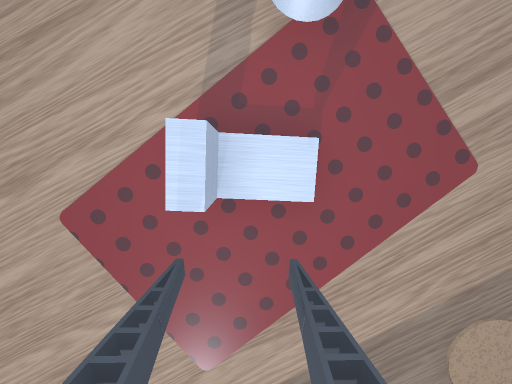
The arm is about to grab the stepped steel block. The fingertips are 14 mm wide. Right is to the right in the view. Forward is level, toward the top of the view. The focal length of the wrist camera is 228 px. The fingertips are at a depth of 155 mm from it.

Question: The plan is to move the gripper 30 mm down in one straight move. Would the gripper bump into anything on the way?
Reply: No

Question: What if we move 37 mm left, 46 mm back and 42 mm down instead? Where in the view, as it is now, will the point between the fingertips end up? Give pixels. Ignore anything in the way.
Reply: [198, 294]

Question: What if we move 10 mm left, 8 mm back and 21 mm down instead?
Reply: [226, 264]
